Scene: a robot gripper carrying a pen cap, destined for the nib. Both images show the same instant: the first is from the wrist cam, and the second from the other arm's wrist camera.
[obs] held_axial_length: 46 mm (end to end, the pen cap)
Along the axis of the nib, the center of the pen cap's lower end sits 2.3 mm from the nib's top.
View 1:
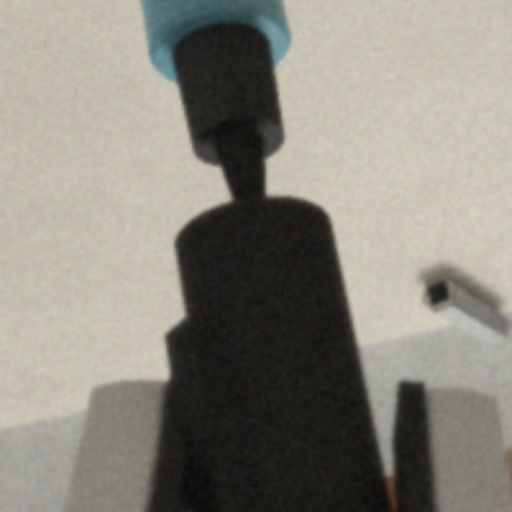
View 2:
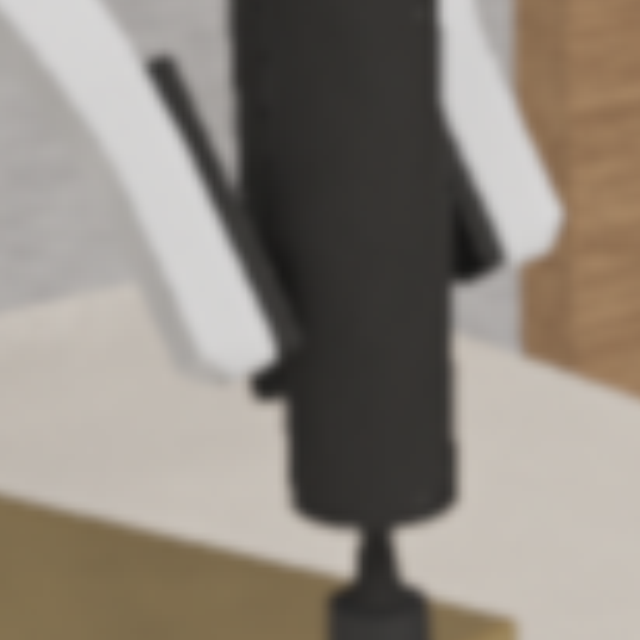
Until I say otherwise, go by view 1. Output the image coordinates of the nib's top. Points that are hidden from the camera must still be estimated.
(251,206)
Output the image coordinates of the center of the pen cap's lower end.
(253,232)
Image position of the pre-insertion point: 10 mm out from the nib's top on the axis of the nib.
(270,309)
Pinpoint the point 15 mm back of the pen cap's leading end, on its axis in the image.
(282,392)
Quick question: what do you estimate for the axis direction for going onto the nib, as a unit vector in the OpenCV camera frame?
[-0.21, -0.92, 0.34]
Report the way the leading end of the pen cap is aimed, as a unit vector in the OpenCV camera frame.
[-0.21, -0.92, 0.34]
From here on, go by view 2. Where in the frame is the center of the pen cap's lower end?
(374,503)
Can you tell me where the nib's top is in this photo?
(375,526)
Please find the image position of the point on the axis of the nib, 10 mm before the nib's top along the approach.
(370,411)
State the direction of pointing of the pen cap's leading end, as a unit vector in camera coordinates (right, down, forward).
[-0.03, 0.92, 0.38]
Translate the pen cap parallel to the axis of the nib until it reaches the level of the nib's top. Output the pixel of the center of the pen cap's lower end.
(375,528)
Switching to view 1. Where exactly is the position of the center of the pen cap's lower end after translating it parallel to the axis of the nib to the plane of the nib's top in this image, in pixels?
(249,210)
